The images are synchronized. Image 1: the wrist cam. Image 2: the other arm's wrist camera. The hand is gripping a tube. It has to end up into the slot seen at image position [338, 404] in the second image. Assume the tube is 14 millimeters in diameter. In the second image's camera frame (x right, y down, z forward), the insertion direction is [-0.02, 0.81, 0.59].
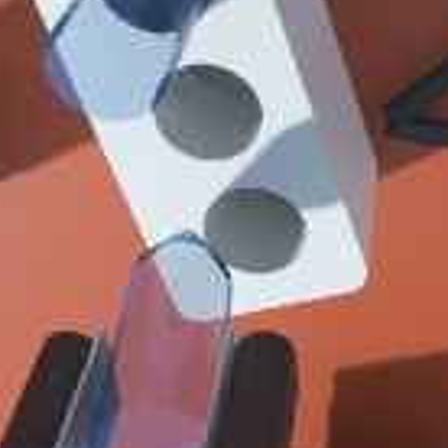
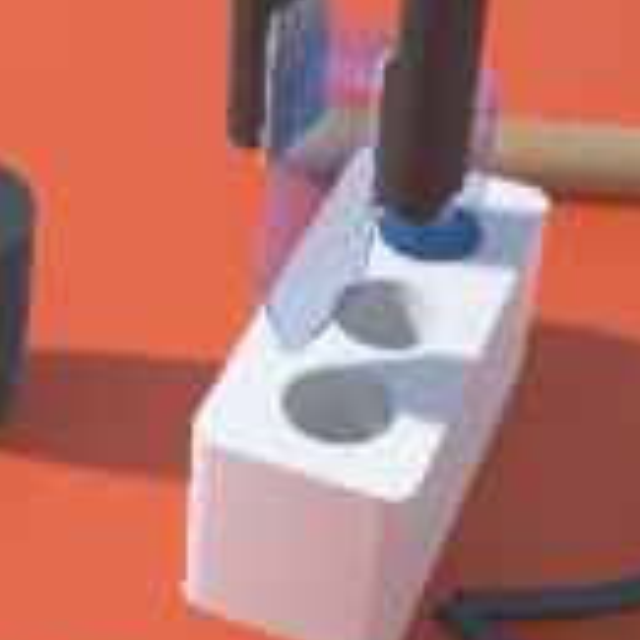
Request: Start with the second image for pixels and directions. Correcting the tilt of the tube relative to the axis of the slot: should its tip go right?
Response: Yes

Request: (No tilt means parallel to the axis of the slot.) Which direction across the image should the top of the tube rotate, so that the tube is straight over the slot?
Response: Left

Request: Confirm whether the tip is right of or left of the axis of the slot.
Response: Left

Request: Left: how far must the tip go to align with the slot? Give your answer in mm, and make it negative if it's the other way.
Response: -7.1

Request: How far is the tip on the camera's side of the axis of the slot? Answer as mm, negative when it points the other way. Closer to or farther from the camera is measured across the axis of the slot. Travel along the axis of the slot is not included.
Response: -5.7

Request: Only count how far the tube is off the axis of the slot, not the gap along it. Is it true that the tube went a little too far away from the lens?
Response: Yes
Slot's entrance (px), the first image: (255, 231)
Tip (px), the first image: (187, 239)
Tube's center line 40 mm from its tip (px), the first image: (161, 411)
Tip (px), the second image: (290, 346)
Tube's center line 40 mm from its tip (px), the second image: (350, 108)
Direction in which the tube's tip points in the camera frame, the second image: [-0.14, 0.78, 0.60]
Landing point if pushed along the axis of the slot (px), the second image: (288, 370)
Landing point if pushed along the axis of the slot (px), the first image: (192, 223)
